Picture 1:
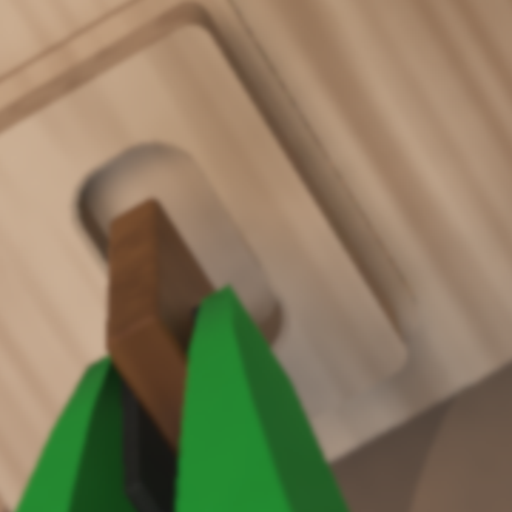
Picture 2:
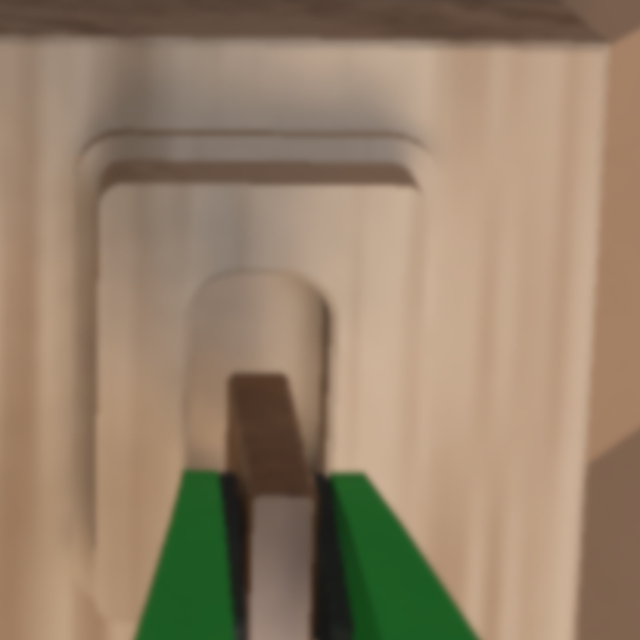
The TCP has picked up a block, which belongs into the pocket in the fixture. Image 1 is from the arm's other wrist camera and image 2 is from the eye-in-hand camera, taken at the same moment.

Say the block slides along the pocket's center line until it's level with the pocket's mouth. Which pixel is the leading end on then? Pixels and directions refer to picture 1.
(177, 245)

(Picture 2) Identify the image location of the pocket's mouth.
(259, 408)

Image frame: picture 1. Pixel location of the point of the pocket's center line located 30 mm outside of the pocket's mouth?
(187, 411)

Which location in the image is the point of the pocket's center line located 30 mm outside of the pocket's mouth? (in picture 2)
(287, 549)

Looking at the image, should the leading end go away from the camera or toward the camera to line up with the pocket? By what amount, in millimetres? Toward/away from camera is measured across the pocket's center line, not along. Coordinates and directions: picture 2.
Toward, 2 mm

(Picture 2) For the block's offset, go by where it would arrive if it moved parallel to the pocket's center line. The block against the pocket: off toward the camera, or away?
away

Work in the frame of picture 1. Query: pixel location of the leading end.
(179, 283)

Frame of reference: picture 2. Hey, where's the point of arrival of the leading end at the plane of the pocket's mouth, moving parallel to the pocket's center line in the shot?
(248, 429)

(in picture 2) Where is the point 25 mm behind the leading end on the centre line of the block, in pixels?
(279, 597)

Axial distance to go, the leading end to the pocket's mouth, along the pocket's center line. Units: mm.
9 mm

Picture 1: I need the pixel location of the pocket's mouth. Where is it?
(180, 266)

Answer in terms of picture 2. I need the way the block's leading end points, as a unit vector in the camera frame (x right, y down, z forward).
[-0.03, -0.22, 0.98]

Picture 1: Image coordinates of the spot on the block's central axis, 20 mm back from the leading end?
(184, 382)

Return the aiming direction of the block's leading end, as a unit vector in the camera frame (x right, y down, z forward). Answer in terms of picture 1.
[0.02, -0.26, 0.97]

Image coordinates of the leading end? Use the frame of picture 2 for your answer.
(255, 468)

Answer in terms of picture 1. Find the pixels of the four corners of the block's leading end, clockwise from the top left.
(106, 221), (154, 192), (252, 344), (203, 371)
